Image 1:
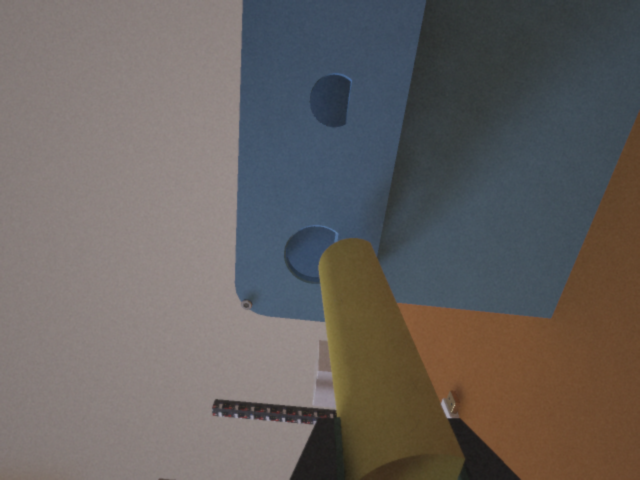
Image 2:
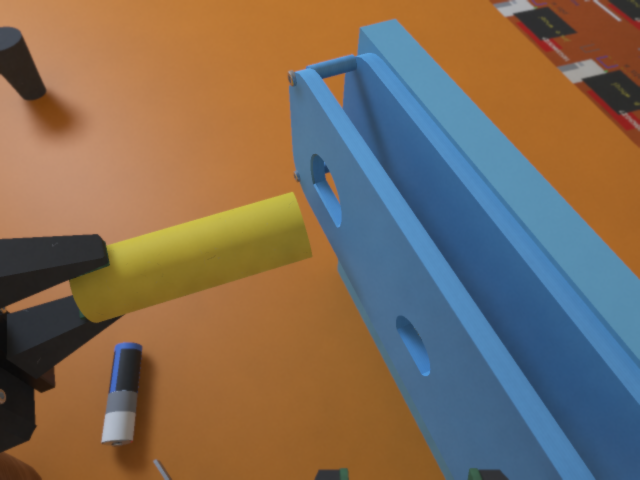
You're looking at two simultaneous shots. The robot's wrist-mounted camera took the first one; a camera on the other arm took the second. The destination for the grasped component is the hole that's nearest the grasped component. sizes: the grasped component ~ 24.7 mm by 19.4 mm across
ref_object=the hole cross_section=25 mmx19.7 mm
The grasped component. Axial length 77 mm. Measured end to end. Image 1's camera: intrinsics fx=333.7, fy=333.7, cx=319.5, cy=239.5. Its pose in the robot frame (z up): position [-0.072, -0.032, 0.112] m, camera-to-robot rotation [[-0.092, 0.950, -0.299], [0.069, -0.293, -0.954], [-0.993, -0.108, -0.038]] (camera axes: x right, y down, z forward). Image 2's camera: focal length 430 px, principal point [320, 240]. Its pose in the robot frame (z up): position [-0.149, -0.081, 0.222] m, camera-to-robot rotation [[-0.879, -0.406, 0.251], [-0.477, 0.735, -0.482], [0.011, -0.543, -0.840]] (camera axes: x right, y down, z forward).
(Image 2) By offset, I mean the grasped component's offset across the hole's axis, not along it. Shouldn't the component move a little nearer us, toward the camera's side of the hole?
Yes
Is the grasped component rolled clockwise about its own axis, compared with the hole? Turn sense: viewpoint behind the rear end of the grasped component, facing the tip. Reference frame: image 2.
No
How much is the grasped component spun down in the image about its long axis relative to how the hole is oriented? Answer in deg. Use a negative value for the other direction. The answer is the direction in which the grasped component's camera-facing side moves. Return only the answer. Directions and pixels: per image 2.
-7
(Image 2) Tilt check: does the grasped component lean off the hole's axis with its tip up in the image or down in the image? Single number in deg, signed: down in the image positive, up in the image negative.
2
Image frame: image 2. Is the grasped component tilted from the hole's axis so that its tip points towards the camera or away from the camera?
Towards
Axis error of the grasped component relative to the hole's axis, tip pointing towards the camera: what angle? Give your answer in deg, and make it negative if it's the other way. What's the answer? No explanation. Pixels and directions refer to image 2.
8
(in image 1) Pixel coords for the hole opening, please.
[316, 255]
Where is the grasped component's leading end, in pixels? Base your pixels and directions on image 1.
[350, 266]
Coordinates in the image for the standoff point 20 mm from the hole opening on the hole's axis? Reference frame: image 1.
[315, 278]
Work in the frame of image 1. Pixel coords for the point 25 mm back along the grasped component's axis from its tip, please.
[362, 308]
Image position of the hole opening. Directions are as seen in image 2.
[325, 191]
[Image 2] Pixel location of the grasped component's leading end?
[302, 224]
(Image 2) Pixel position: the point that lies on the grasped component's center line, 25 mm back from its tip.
[235, 244]
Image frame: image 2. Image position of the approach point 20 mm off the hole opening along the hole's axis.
[270, 209]
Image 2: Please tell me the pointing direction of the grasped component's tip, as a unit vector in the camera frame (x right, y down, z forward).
[0.95, -0.29, 0.09]
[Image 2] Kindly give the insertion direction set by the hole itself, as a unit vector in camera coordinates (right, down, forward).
[0.92, -0.33, 0.23]
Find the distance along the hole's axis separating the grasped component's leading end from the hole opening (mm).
9.3
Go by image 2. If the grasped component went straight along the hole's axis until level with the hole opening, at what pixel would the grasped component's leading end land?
[325, 216]
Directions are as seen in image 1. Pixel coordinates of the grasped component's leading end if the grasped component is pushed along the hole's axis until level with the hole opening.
[348, 256]
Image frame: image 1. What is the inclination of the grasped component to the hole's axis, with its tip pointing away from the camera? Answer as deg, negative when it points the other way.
-7
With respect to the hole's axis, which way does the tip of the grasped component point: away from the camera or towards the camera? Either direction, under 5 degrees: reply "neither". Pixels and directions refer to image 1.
Towards
